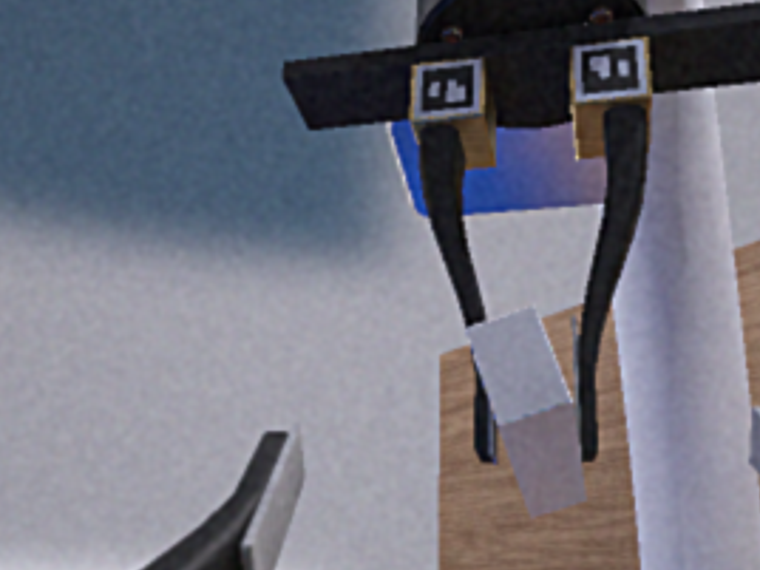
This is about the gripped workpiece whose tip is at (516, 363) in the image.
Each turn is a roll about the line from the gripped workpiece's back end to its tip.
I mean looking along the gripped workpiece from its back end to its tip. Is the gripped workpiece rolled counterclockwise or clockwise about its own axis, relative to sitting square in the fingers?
Clockwise

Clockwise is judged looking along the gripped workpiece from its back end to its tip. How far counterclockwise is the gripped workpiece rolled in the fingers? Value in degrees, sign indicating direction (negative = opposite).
-18

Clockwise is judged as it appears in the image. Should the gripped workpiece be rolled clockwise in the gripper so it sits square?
Yes

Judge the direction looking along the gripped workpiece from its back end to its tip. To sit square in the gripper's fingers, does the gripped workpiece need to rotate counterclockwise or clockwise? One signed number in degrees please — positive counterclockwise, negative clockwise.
18
